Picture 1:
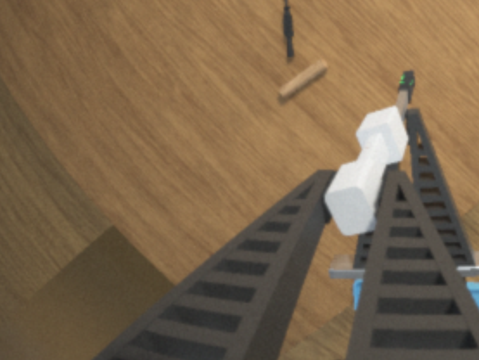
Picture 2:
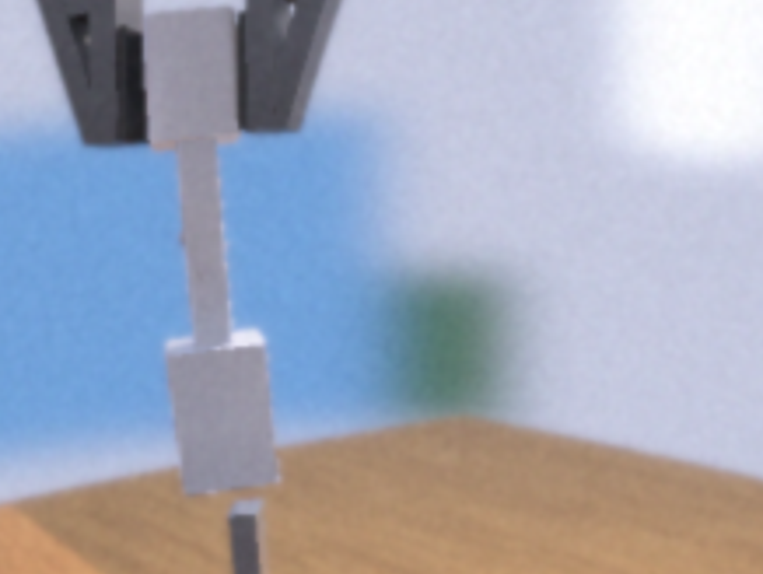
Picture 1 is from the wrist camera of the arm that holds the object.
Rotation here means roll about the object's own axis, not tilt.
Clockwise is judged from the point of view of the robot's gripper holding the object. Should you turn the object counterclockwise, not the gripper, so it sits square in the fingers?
No

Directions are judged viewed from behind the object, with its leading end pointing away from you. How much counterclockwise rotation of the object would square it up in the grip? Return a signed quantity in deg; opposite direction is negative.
-18

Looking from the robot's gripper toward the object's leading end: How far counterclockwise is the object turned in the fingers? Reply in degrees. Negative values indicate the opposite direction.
18

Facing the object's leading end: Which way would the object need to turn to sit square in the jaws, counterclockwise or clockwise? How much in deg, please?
18° counterclockwise
